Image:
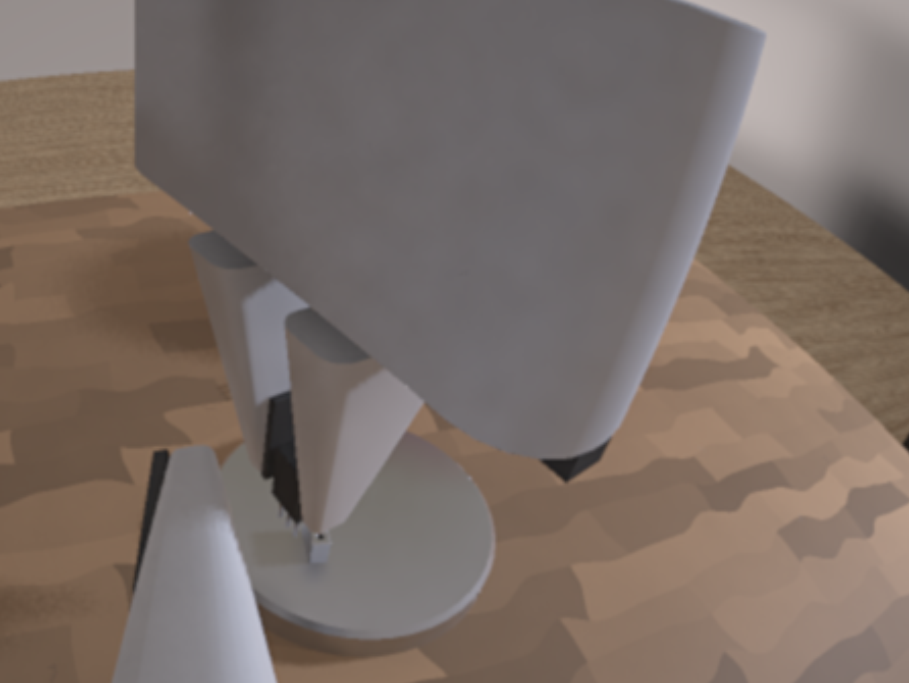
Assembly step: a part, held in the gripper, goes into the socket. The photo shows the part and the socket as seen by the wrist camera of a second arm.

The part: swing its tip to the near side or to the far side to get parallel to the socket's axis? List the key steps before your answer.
Tip at x=287, y=525
20 mm back along its center line: x=294, y=480
If it were straight, that would be at x=295, y=472
The difference has a component of 7.1 px to the near side
At about 2.87 px/mm, that's 7.1 / 2.87 = 2.5 mm
Its back end leans asin(2.5 / 20) = 7° that way, so its tip points to the far side
Answer: near side

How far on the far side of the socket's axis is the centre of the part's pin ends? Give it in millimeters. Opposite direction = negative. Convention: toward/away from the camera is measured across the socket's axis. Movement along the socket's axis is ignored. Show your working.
Tip at x=287, y=525, socket at x=318, y=527
Gap along the axis ≈ 9.4 mm
Pushed straight in, it lands at x=283, y=547
Its miss has a component of 25.8 px to the near side
Scale that way ≈ 2.7 px/mm
Offset = 25.8 / 2.7 = 9.6 mm
Answer: -9.6

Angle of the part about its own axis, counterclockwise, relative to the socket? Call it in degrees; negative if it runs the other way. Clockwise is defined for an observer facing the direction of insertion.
25
